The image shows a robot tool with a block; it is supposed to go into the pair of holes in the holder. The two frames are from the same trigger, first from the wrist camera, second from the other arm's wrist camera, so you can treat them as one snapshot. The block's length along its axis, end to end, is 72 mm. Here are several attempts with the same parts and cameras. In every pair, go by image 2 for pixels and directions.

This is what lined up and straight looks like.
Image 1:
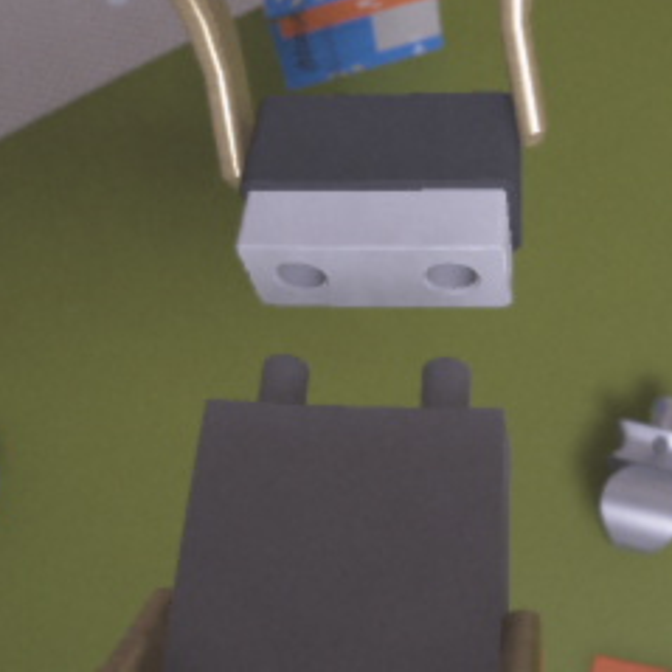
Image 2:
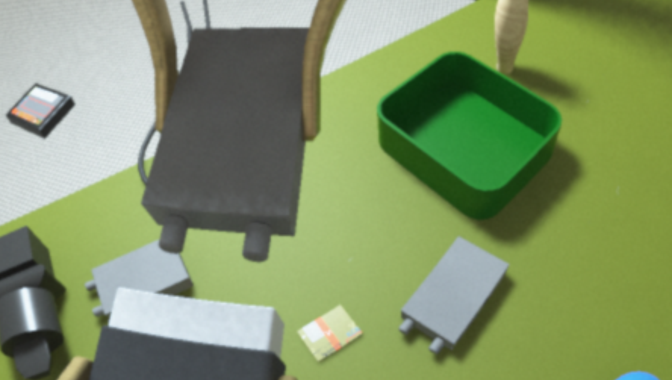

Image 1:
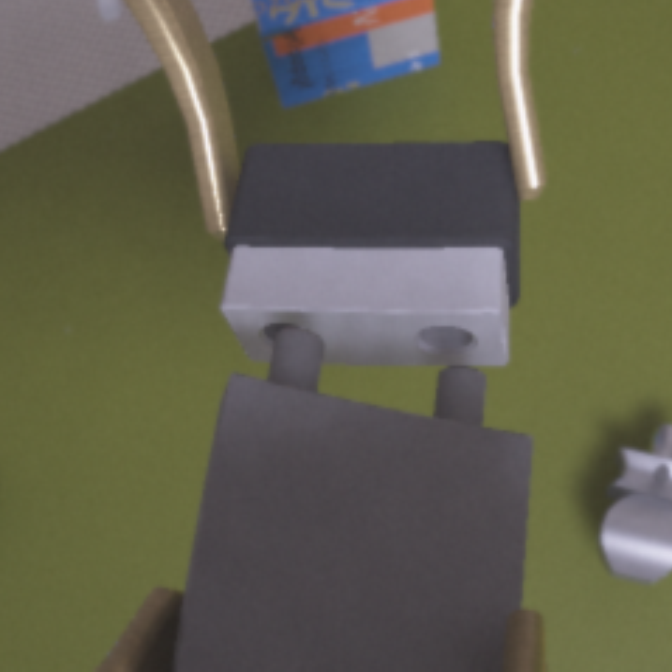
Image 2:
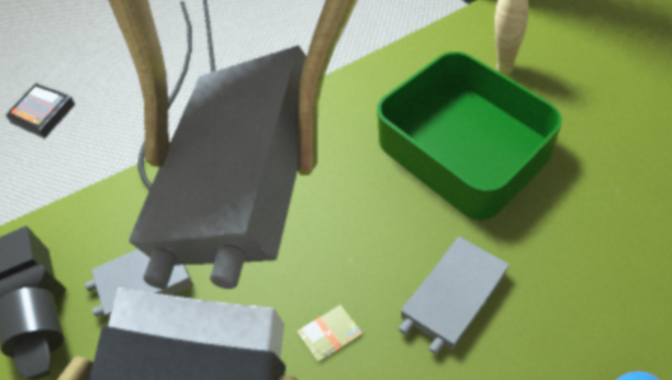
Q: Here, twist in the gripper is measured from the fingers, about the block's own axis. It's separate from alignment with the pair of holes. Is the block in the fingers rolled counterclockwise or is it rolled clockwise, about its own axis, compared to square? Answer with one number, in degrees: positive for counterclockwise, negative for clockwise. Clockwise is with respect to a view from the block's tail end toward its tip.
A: -24.1

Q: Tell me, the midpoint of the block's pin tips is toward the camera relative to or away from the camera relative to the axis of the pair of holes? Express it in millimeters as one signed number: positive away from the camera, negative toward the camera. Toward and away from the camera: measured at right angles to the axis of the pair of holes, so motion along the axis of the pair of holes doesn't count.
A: -3

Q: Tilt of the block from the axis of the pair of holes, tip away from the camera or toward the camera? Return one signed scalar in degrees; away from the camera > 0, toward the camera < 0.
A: -5.1

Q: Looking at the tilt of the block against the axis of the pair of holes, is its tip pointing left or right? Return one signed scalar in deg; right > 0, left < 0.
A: -6.0

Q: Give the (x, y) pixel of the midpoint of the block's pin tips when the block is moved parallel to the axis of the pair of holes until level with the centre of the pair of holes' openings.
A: [183, 301]

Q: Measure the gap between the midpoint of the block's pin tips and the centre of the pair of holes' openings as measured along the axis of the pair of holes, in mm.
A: 4 mm

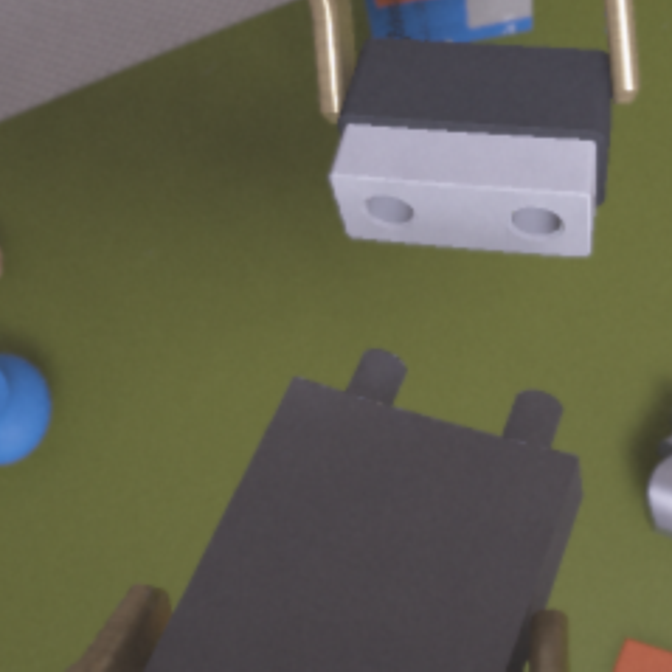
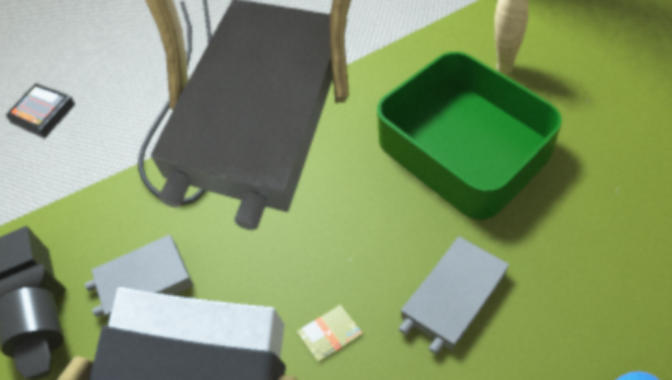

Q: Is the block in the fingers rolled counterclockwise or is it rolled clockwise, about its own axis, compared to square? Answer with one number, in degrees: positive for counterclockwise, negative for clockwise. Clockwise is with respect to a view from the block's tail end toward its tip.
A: 2.5

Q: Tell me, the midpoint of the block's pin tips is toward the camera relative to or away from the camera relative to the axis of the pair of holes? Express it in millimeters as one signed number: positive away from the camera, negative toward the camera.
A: 3

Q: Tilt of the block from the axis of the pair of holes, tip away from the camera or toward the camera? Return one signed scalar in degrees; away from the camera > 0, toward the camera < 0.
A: 4.2

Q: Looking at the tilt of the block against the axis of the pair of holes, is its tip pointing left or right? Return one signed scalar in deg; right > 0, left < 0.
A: -10.3

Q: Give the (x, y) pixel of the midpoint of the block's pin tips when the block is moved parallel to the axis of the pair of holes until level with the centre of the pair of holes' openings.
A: [187, 307]

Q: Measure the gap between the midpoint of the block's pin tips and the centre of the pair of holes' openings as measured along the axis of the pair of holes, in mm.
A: 25 mm

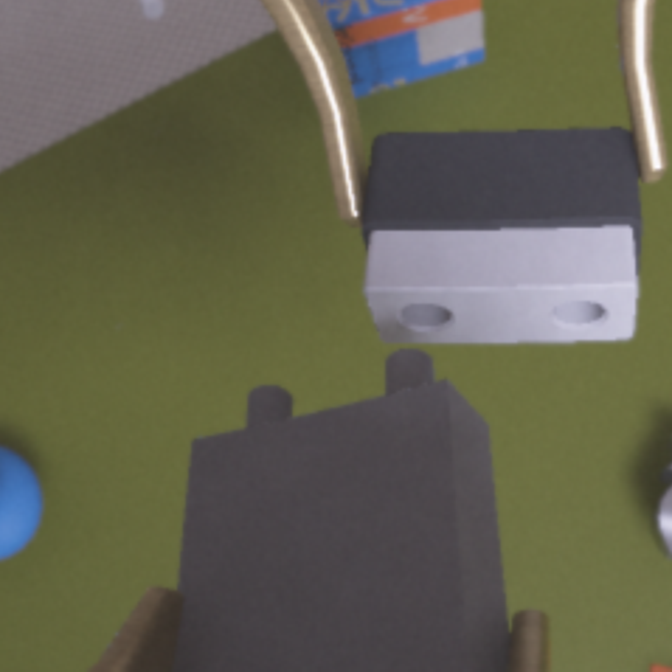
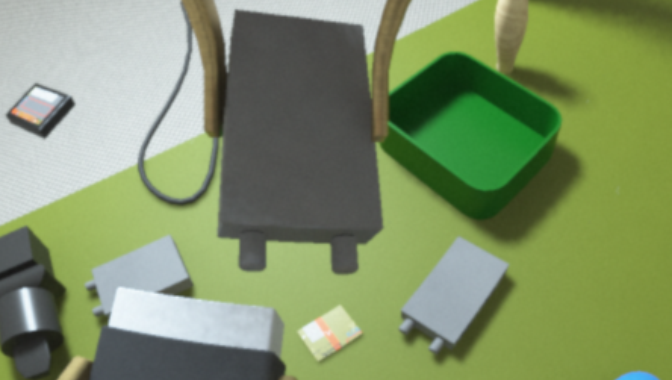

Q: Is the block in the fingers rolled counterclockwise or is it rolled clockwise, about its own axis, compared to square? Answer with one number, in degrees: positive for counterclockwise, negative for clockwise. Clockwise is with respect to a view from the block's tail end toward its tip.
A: 18.5

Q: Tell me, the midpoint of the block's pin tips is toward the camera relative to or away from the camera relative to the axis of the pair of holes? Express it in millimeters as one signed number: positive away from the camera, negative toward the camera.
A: -7

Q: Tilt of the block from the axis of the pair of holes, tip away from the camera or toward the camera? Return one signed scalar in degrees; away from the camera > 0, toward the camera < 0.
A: 4.1

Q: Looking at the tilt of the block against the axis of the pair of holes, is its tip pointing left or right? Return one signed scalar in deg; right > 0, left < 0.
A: 7.2

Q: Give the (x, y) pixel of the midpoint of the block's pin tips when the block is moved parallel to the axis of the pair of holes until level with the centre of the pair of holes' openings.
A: [294, 315]

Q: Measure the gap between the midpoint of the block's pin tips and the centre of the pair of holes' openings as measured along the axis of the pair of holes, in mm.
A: 11 mm
